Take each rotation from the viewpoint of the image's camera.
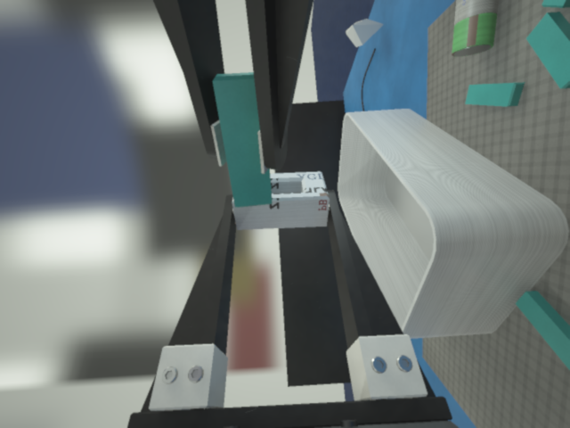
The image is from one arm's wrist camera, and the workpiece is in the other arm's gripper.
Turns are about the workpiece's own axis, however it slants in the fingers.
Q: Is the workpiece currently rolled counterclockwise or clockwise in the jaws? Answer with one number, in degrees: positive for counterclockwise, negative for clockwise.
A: 27
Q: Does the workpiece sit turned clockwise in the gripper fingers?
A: No
